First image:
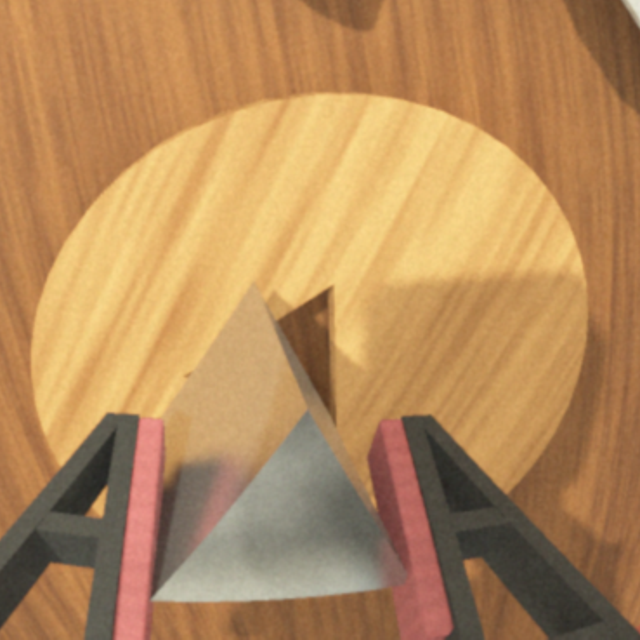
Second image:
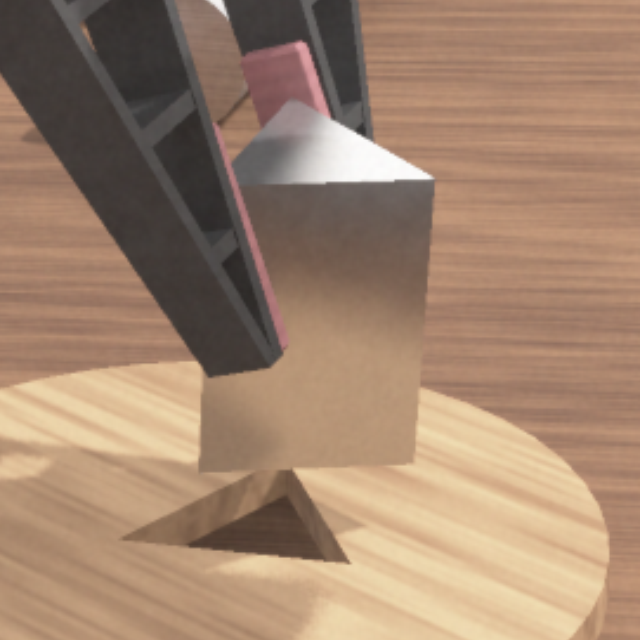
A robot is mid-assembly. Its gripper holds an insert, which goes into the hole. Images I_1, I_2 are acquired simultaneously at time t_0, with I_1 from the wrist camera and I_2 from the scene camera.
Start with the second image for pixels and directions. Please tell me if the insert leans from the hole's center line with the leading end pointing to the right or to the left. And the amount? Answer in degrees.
4° left

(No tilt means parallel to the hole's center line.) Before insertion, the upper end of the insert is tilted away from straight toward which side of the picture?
Right

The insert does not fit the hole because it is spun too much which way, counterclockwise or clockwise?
counterclockwise

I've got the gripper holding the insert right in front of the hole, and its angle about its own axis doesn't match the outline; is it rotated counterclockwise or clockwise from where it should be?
It's rotated 23° counterclockwise from where it should be.

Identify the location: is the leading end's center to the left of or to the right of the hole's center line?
Right

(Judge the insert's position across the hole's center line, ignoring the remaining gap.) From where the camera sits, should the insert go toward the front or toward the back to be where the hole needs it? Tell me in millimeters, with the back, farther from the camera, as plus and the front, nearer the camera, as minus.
-4.1 mm

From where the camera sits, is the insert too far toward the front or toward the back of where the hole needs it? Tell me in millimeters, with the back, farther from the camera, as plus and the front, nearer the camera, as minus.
+4.1 mm

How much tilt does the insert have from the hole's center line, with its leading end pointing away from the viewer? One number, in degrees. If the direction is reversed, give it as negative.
4

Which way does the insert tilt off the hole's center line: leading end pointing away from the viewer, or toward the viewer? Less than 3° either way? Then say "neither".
Away
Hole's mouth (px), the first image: [285, 368]
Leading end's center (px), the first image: [248, 376]
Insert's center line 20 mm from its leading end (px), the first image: [270, 461]
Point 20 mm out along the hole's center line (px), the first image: [304, 454]
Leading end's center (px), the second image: [296, 436]
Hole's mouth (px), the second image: [250, 519]
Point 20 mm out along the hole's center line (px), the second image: [244, 345]
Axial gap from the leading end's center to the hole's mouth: 7.5 mm
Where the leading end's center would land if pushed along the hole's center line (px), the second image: [298, 499]
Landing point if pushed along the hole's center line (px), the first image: [245, 348]

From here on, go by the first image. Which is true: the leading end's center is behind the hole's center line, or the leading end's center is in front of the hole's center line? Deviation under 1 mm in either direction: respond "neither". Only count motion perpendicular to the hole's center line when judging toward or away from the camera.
In front

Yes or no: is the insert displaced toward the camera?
Yes
